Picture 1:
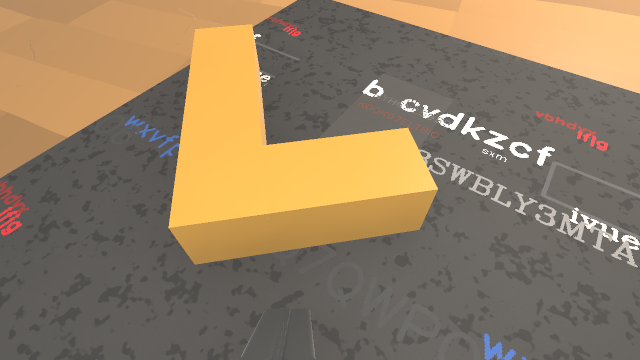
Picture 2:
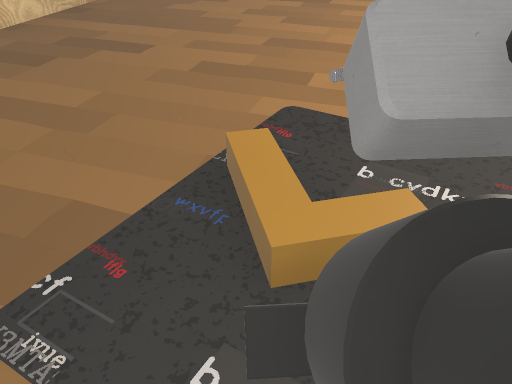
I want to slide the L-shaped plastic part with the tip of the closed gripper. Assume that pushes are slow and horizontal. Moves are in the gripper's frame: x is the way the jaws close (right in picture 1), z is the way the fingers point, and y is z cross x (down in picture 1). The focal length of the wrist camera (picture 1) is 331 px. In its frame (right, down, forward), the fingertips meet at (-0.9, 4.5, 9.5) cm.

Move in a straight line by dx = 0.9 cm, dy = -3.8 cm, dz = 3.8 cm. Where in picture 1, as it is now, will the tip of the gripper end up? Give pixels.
(318, 186)

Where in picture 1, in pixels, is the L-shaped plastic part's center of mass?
(260, 140)

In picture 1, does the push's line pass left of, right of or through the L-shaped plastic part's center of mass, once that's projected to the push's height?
Right of it

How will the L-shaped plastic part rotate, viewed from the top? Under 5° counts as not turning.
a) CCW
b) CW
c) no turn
a
